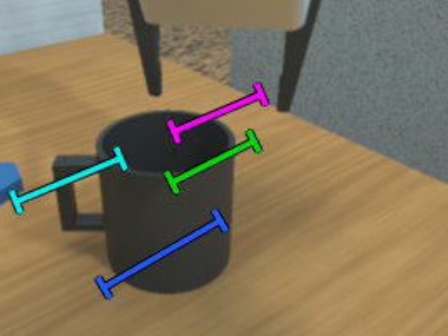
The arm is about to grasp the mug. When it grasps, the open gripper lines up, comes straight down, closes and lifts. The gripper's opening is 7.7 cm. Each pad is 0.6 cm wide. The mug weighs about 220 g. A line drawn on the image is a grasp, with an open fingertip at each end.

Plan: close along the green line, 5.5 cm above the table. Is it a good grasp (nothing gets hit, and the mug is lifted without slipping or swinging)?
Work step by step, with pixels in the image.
Open fingertips: (171, 182) and (253, 141)
Way in: clear.
The fingers overlap it by 2.9 cm from their tips.
Width at the pads: 0.4 cm
Once gripped, the pads press on it head-on.
Weight: about 220 g
Center of mass: (158, 206), 4.4 cm horizontally from the middle of where it's gripped
The pads can hold that.
Answer: Yes.
